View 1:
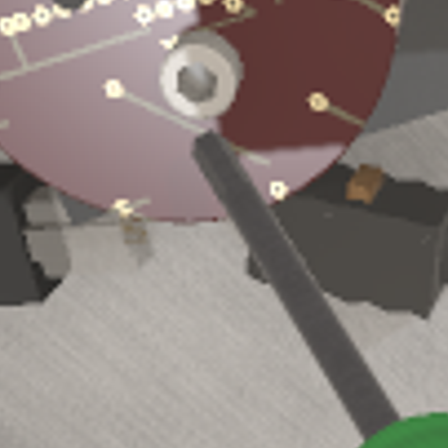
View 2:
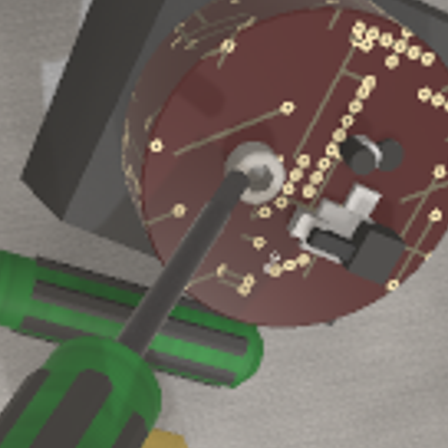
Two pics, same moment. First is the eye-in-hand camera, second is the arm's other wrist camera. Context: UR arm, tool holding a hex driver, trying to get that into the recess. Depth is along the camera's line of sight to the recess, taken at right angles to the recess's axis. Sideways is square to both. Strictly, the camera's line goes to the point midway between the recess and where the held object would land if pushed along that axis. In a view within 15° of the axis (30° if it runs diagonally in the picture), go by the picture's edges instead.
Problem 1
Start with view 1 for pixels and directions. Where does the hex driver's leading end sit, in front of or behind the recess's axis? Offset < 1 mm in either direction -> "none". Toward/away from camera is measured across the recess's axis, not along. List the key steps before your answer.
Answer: View 1: tip at (208, 145), recess at (196, 83)
View 2: tip at (237, 180), recess at (259, 179)
Let g be the gap along the axis, d the offset away from view 1's camera, and s the offset to the right in view 1
s ≈ 3.5 mm
In view 1 it looks 4.8 mm out along the axis: 0.32 g + 0.95 d - 0.03 s = 4.8
In view 2 it looks -1.6 mm out along the axis: 0.39 g - 0.89 d - 0.26 s = -1.6
Solving: g = 5.7 mm, d = 3.3 mm
So: behind
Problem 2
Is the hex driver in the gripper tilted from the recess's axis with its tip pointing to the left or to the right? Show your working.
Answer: Tip at (208, 145)
30 mm back along its center line: (313, 316)
If it were straight, that would be at (160, 254)
The difference has a component of 166.8 px to the right
At about 11.64 px/mm, that's 166.8 / 11.64 = 14.3 mm
Its rear end leans asin(14.3 / 30) = 28° that way, so its tip points to the left
So: left
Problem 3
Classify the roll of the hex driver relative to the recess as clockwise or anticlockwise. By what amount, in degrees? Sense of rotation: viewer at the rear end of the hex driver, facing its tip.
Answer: Can't tell exactly from this view: somewhere between 13° clockwise and 16° anticlockwise. I'd look again from closer, or from another side.
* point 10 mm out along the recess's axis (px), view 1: (181, 113)
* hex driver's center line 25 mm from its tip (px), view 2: (181, 266)
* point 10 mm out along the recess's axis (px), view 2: (274, 202)
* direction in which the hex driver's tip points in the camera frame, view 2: [0.43, -0.58, 0.69]
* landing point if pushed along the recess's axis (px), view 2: (229, 167)
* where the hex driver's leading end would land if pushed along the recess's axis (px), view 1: (215, 127)
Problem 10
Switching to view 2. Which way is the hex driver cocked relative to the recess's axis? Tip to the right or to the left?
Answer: right
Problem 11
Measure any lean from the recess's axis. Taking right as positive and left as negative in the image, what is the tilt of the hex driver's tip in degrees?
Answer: 27°
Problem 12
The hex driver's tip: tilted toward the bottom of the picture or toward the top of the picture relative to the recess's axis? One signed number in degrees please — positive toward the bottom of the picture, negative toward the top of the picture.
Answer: -9
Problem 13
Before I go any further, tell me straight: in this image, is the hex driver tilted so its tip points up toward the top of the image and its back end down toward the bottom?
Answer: Yes
